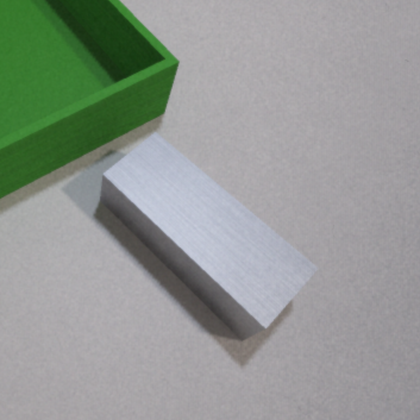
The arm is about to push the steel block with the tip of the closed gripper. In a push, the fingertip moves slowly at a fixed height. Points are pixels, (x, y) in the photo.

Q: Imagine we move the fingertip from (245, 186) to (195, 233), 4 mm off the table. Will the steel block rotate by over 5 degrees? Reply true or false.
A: false
